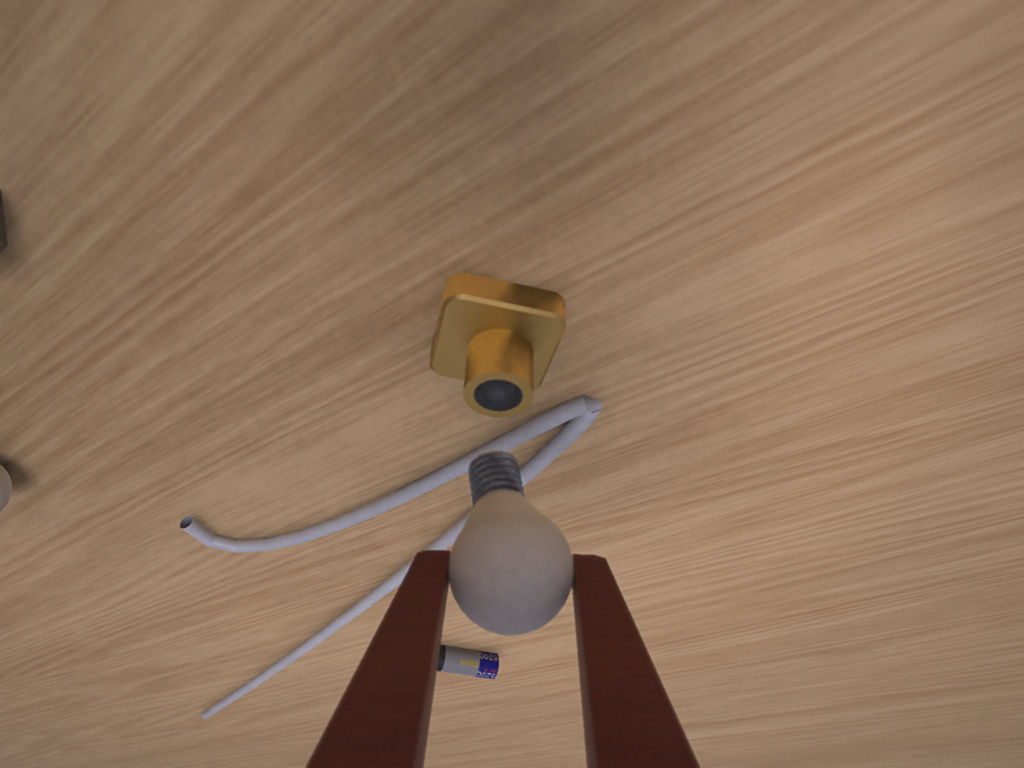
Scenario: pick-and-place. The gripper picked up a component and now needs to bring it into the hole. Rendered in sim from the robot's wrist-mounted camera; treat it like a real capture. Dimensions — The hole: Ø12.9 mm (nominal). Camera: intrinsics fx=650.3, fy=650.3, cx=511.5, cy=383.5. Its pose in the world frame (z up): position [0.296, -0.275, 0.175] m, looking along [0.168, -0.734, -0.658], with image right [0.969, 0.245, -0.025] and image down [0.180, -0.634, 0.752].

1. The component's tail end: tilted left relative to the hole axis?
no

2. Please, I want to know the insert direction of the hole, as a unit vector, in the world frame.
[0.00, 0.00, -1.00]

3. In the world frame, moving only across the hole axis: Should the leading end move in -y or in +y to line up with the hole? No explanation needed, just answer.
-y

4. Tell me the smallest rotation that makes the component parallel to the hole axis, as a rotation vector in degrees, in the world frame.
[7, -9, 0]

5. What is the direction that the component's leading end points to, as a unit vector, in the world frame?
[-0.16, -0.13, -0.98]

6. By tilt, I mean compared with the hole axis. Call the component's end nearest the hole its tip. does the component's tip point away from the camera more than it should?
yes

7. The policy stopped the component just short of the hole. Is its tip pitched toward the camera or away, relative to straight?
Its tip is pitched away from the camera.

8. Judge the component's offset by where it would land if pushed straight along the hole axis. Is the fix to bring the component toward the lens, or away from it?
Away from the lens, 3.0 mm.

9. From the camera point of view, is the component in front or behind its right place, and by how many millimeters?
In front, 3.0 mm
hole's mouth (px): (498, 395)
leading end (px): (492, 465)
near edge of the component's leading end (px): (493, 449)
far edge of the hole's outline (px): (497, 411)
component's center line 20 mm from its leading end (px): (505, 539)
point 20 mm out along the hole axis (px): (494, 459)
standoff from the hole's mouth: 23.9 mm
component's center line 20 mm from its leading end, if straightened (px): (488, 544)
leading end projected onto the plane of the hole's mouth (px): (496, 388)
